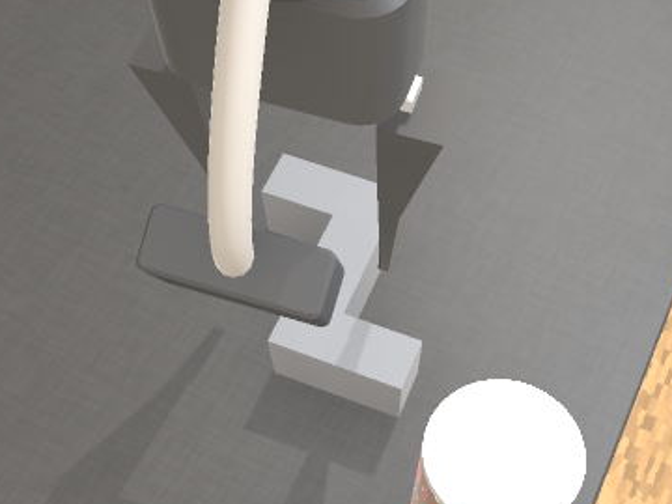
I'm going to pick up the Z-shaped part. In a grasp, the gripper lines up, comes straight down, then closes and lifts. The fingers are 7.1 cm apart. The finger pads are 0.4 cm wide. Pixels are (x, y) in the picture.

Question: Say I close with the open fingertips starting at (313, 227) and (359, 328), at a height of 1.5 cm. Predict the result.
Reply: A finger hits the Z-shaped part on the way in.
